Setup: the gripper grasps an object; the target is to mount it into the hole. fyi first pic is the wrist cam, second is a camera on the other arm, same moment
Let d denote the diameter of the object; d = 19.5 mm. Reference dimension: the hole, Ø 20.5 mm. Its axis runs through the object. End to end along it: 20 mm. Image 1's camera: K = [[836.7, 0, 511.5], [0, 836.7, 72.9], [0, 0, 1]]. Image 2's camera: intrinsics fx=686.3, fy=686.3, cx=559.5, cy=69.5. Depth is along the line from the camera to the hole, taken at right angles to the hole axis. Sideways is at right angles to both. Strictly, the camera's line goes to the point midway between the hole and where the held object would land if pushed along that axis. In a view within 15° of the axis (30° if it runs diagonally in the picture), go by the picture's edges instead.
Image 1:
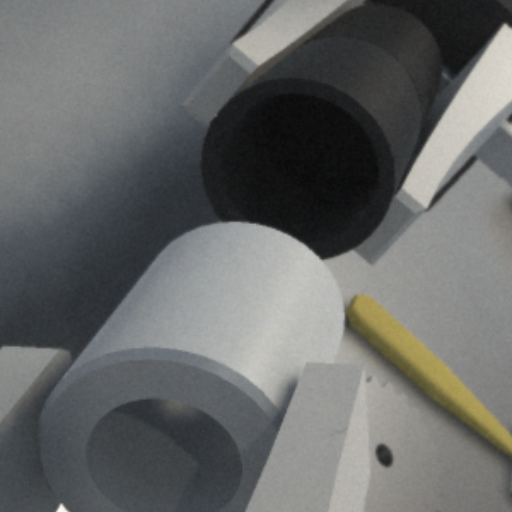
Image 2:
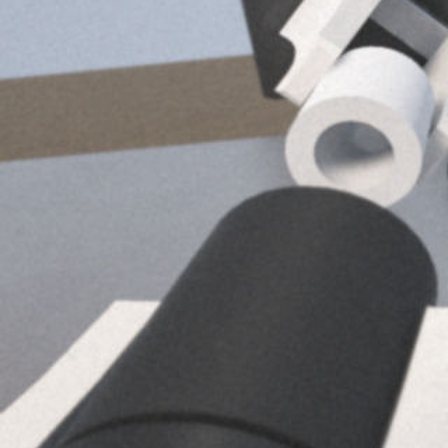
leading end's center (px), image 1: [243, 312]
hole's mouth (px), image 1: [297, 172]
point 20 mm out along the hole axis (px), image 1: [245, 240]
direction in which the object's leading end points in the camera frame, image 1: [0.00, -0.30, 0.95]
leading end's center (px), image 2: [354, 155]
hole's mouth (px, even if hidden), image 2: [322, 282]
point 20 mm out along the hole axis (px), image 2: [368, 178]
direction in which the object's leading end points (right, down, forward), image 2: [0.07, 0.39, -0.92]
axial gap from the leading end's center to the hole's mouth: 28 mm
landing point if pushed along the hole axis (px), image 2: [286, 292]
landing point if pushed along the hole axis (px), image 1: [316, 200]
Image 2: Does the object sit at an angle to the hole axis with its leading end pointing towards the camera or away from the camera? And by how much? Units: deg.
towards, 3°
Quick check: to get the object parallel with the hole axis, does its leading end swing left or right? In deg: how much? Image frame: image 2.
left, 2°
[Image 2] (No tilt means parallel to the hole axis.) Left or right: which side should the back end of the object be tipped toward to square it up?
Right
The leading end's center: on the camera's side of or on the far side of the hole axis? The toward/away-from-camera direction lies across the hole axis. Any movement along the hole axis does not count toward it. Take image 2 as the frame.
far side
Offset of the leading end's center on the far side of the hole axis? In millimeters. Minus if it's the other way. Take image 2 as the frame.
3
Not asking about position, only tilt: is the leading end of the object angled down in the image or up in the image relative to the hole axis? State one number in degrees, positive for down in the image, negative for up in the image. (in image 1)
-4
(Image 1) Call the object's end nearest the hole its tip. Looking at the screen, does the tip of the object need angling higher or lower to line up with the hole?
Lower
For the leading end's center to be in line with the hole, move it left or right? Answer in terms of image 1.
left
